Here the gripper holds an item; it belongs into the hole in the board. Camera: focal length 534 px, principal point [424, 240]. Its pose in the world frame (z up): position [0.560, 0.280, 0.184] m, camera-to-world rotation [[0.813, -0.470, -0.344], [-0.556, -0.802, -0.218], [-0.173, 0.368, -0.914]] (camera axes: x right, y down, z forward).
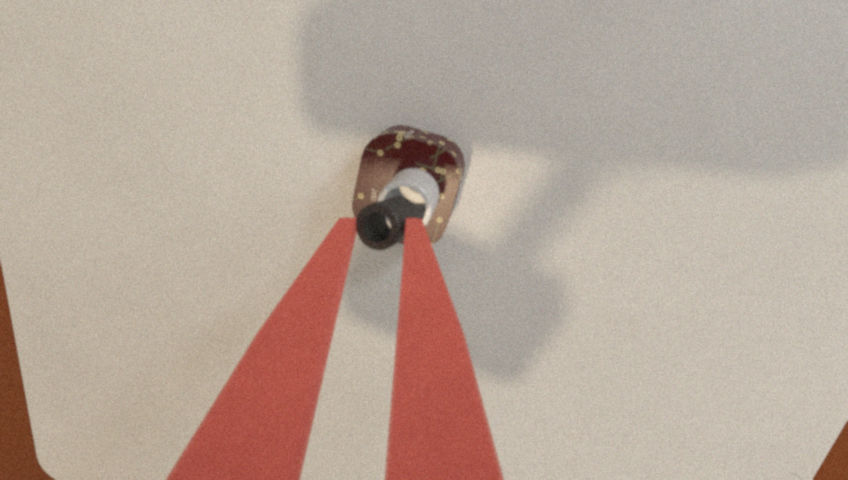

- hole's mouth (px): [403, 208]
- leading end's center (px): [398, 217]
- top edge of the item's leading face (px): [399, 196]
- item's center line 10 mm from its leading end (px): [385, 223]
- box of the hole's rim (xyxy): [381, 186, 425, 229]
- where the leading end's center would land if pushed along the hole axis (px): [404, 208]
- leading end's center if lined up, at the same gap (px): [397, 217]

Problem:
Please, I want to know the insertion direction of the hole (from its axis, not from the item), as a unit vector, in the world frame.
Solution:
[0.00, 0.00, -1.00]

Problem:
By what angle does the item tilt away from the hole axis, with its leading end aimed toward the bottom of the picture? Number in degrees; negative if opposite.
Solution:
9

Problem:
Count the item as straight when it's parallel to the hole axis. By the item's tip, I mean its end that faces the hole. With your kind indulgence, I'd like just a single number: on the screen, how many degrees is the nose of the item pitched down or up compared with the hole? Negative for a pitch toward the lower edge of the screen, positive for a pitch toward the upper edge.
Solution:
-9°

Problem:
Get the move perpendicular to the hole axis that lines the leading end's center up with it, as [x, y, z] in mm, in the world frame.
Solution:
[-0.2, 0.3, 0.0]

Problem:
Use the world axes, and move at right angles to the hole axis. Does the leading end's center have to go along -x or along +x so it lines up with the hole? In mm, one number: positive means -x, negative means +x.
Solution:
0.2

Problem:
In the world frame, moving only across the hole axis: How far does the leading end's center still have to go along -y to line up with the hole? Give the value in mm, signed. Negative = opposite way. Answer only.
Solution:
-0.3

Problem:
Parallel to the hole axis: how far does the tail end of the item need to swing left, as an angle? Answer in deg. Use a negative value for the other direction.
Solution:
-10
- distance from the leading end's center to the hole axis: 0.3 mm
